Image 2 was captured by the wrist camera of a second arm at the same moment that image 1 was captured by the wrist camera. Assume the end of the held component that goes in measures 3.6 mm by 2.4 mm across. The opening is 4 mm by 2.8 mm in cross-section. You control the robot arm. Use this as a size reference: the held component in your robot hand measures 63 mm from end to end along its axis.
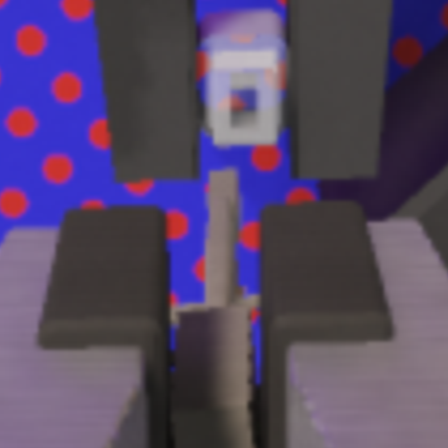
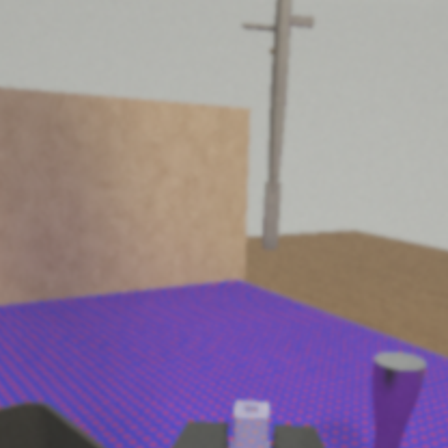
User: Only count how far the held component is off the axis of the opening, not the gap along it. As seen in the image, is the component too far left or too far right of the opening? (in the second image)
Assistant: Too far right
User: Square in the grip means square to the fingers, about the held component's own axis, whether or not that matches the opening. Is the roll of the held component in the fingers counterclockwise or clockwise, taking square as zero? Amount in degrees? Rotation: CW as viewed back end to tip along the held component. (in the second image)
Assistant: Unclear from this view: somewhere between 15° clockwise and 14° counterclockwise. A closer look or another angle would help.
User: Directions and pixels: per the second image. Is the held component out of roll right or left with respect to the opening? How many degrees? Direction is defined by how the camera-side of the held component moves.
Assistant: Can't tell exactly from this view: probably between 19° left and 10° right. I'd look again from closer, or from another side.
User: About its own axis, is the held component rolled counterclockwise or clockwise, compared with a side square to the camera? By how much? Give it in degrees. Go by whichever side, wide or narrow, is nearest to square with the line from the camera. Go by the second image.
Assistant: Can't tell exactly from this view: somewhere between 28° clockwise and 20° counterclockwise. I'd look again from closer, or from another side.
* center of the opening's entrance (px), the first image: (244, 108)
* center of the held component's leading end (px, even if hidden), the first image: (225, 187)
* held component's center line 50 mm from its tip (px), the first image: (219, 390)
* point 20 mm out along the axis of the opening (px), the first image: (247, 159)
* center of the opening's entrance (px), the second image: (251, 408)
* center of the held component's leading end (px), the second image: (269, 249)
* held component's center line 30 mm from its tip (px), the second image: (281, 47)
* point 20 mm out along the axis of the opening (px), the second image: (255, 305)
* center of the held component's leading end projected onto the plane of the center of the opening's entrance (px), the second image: (262, 408)
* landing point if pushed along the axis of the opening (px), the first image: (224, 108)
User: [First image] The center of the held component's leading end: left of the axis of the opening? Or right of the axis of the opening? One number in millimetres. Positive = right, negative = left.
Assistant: -2.0
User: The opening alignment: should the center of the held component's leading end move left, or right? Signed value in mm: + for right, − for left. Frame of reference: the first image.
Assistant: 2.0
